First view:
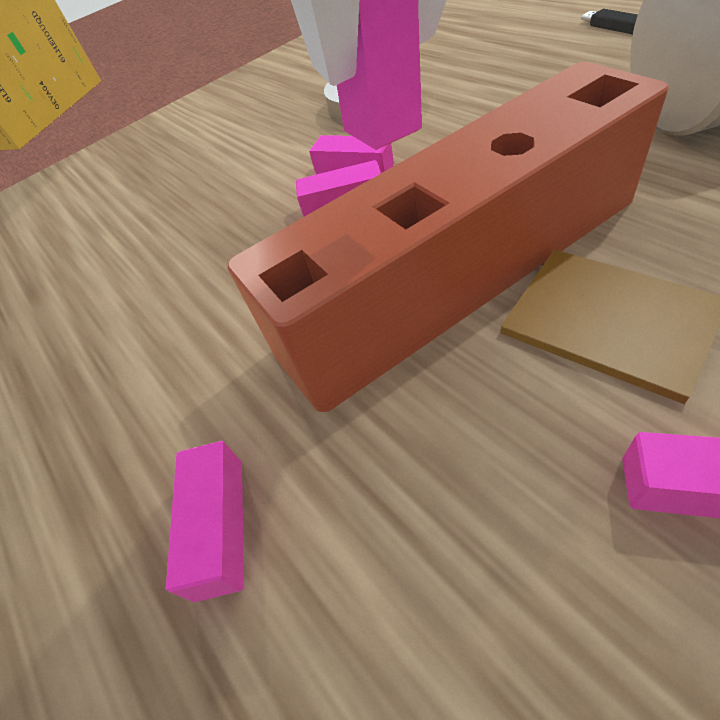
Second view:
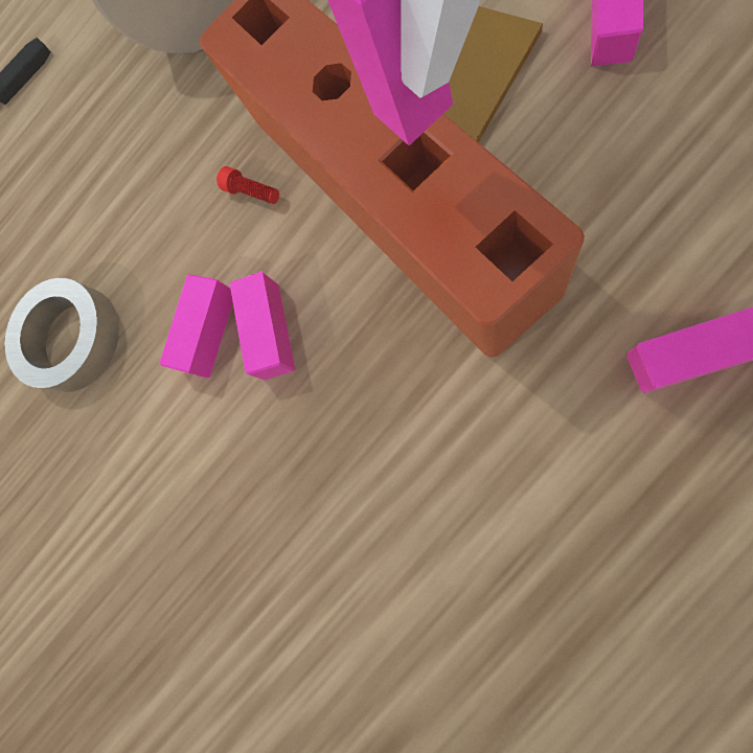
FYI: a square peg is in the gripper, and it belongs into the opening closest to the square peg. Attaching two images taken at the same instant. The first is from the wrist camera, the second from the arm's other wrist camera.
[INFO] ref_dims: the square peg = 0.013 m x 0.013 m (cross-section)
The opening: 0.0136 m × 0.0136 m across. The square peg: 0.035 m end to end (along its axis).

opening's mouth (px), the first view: (410, 204)
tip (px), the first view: (382, 132)
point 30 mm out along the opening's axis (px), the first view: (396, 88)
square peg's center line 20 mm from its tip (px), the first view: (372, 30)
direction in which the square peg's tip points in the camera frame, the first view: [0.13, 0.63, 0.77]
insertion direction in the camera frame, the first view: [0.18, 0.60, 0.78]
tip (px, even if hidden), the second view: (413, 111)
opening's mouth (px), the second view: (415, 156)
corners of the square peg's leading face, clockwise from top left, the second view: (378, 115), (416, 80), (449, 107), (410, 143)
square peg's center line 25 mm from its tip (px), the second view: (383, 11)
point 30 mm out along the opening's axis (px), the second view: (390, 73)
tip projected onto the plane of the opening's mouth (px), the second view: (428, 168)
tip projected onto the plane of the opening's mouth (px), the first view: (394, 214)

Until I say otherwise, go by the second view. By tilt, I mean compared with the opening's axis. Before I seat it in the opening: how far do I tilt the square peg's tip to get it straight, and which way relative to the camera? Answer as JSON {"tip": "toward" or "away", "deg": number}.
{"tip": "away", "deg": 2.9}

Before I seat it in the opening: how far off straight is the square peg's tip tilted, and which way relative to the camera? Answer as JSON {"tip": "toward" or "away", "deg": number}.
{"tip": "toward", "deg": 2.9}

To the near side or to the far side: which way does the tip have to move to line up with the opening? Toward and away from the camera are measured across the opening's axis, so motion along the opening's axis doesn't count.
far side

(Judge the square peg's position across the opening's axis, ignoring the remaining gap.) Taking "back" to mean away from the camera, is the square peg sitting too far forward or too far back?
too far forward

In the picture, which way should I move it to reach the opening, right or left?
left

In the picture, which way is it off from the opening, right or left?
right

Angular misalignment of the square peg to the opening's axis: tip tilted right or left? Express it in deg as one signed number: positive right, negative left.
1.5

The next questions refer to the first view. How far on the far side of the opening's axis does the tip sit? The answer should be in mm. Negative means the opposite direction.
-3.0

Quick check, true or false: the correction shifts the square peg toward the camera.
False
